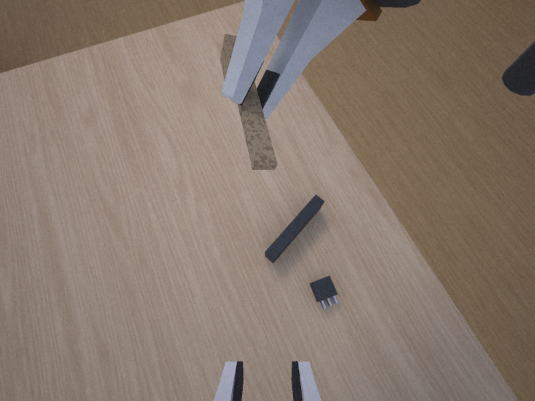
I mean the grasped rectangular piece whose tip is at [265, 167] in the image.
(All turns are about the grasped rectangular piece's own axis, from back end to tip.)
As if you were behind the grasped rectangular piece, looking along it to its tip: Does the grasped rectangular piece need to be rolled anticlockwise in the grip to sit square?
Yes
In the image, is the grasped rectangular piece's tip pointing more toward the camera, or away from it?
Toward
